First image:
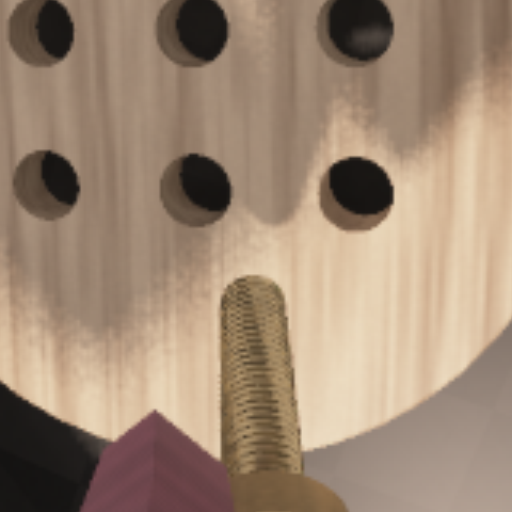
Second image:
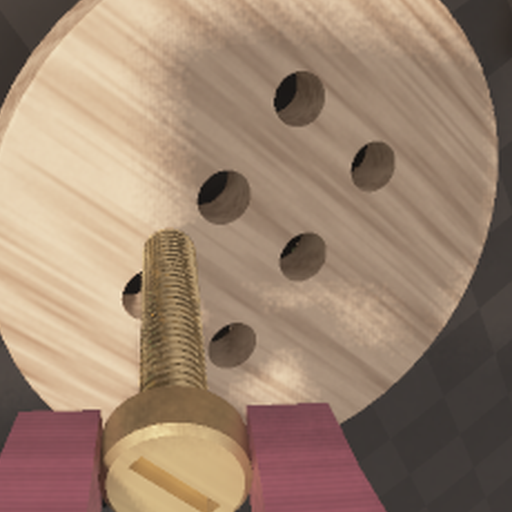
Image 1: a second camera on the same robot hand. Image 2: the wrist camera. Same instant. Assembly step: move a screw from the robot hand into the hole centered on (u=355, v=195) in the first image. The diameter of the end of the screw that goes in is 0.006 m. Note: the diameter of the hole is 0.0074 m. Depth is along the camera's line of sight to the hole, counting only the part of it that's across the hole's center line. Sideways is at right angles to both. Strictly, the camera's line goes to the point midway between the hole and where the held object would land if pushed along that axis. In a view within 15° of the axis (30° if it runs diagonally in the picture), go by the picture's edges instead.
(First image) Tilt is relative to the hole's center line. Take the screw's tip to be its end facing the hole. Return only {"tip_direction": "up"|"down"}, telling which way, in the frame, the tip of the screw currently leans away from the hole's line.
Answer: {"tip_direction": "up"}

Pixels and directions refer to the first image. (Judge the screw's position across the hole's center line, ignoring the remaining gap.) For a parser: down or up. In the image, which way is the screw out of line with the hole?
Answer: down

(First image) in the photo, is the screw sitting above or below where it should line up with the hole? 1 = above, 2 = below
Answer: 2

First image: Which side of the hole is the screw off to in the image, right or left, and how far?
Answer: Left, 8 mm

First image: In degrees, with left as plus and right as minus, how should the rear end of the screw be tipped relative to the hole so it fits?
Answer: +14°
